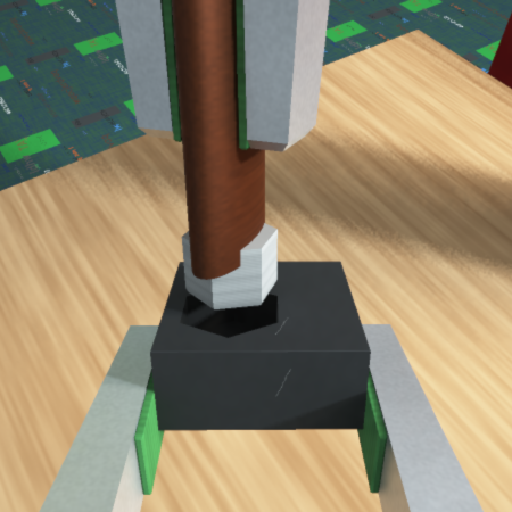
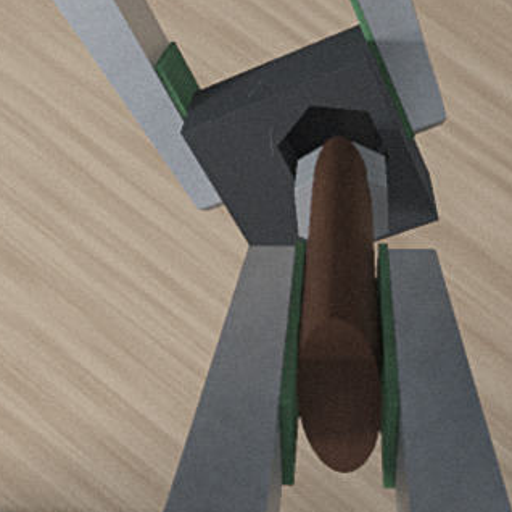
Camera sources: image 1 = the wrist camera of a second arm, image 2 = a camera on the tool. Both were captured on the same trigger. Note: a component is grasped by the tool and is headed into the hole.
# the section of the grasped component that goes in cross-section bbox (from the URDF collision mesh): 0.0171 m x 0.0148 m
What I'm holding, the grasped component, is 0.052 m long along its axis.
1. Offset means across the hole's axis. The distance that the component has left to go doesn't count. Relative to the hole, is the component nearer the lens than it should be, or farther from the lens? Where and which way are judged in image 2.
Farther
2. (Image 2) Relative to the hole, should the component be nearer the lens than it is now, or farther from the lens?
Nearer
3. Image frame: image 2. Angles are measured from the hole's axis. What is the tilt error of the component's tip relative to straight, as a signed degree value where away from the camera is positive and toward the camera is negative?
+3°
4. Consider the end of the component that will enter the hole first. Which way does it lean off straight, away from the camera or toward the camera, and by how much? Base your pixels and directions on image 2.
Away from the camera, 3°
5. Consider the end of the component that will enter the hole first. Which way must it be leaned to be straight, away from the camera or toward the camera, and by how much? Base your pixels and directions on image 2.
Toward the camera, 3°
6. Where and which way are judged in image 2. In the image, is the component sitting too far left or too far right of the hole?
Right
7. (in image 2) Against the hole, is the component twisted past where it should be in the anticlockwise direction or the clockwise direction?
clockwise
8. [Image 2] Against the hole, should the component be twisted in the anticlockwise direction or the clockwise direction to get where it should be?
anticlockwise
